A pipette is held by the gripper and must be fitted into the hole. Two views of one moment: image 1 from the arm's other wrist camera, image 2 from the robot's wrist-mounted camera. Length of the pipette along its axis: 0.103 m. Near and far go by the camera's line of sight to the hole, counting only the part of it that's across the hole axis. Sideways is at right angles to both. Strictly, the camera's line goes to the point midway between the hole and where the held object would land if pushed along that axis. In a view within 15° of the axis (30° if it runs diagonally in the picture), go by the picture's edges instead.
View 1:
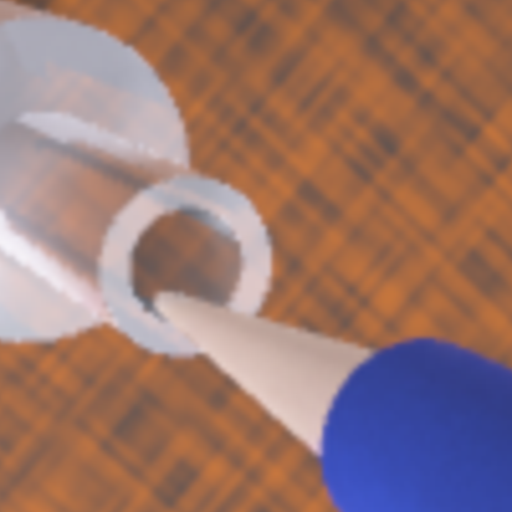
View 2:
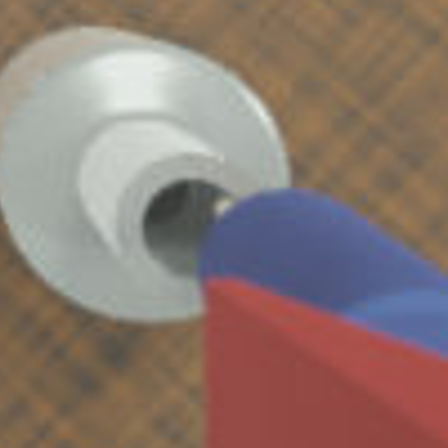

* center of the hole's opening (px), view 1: (186, 266)
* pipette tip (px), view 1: (165, 302)
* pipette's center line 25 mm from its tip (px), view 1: (278, 365)
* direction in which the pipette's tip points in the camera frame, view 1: [-0.23, -0.08, 0.97]
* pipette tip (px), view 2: (226, 208)
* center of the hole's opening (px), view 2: (194, 229)
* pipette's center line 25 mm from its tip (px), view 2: (256, 240)
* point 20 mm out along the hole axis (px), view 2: (223, 256)
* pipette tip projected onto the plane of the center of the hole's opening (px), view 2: (222, 206)
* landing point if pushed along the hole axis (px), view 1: (156, 296)
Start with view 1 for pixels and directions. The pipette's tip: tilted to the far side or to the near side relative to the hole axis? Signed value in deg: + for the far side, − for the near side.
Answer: -2
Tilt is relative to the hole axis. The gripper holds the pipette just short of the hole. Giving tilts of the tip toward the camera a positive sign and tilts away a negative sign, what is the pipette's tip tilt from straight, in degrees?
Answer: +2°
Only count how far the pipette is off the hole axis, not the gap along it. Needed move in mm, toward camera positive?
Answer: -1 mm
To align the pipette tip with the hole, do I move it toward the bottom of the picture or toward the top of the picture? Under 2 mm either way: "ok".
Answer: up
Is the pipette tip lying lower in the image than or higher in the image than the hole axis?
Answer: lower
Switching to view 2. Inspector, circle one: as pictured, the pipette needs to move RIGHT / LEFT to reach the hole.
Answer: Left
